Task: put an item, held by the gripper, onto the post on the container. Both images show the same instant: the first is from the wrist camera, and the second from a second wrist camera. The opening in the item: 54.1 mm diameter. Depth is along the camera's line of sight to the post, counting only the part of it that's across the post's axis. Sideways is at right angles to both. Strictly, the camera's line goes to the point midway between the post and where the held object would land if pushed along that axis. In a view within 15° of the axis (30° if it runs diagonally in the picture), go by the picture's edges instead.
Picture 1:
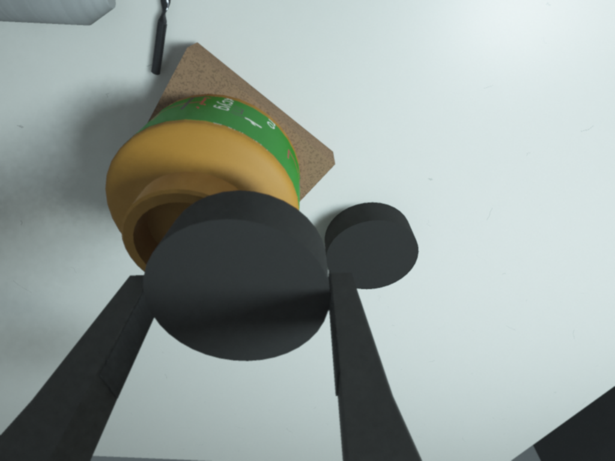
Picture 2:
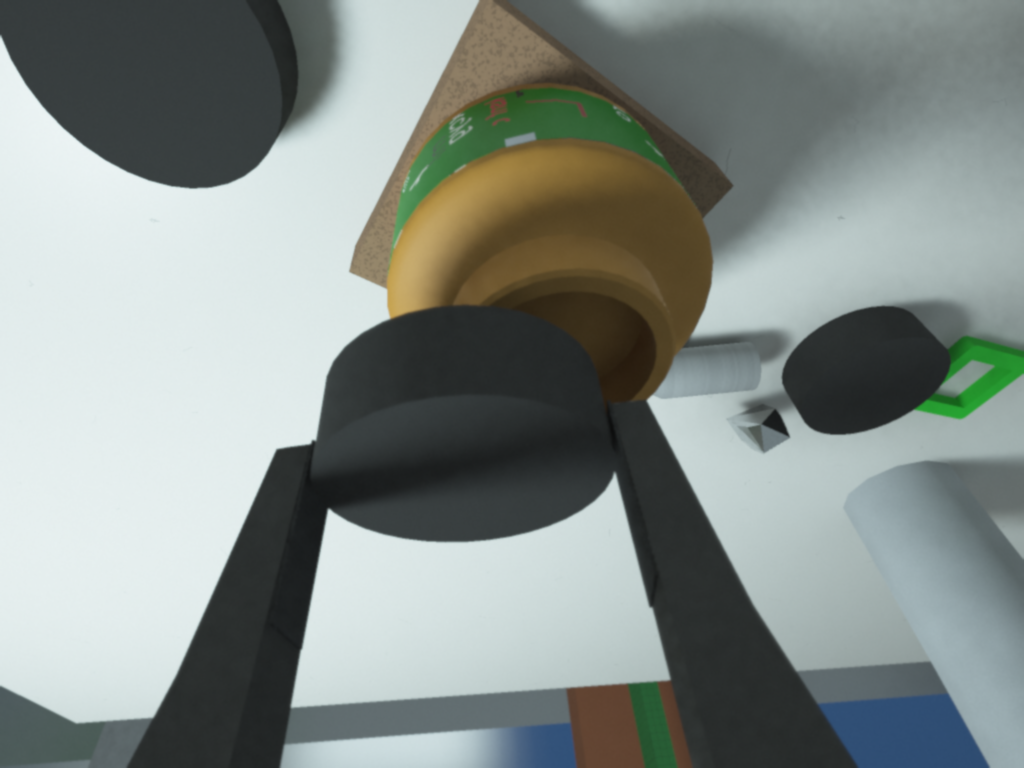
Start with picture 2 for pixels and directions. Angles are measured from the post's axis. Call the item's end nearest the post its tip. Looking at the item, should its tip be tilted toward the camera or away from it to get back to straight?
away
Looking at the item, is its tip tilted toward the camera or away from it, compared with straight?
toward
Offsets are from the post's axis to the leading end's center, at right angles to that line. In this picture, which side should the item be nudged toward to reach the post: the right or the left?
It should be nudged toward the right.
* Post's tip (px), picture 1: [191, 249]
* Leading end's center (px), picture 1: [247, 262]
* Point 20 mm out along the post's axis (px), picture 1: [174, 287]
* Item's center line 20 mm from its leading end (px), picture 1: [238, 299]
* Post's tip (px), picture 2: [563, 368]
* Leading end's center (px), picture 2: [464, 401]
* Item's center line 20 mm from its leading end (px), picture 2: [467, 482]
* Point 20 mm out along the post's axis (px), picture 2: [577, 436]
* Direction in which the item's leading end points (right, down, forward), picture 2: [-0.08, -0.79, 0.61]
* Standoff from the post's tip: 7.1 mm
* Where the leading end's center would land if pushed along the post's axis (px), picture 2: [464, 378]
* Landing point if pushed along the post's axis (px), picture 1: [250, 250]
